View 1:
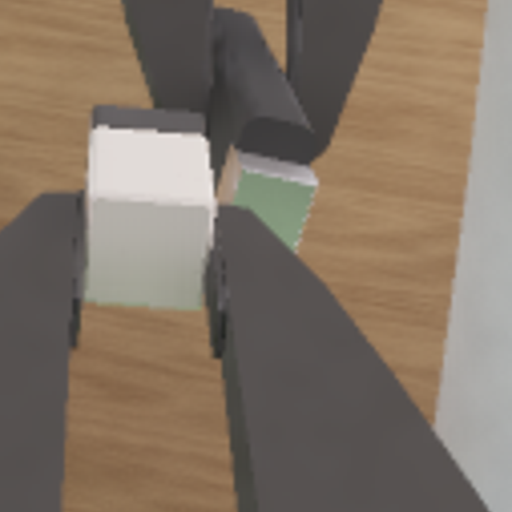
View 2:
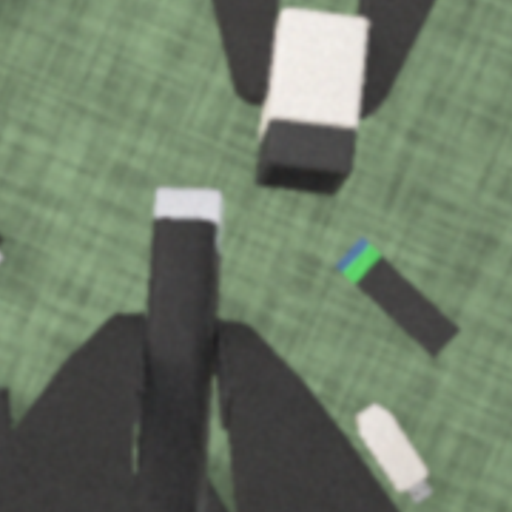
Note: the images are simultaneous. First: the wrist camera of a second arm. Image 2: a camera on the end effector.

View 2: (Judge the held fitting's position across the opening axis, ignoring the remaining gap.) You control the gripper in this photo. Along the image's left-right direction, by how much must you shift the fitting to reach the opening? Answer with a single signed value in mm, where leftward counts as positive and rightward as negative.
-16.3 mm
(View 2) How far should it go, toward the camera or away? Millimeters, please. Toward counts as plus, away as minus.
+5.4 mm
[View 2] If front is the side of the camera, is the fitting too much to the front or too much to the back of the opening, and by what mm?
Too much to the back, 5.4 mm.
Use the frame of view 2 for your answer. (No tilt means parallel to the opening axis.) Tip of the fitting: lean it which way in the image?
Right
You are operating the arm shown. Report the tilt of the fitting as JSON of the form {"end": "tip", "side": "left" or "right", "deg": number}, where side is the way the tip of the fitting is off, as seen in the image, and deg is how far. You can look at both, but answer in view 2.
{"end": "tip", "side": "left", "deg": 3}
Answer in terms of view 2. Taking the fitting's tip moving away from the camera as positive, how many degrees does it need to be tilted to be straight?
3°
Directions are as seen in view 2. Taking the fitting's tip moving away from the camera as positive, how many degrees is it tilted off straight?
-3°
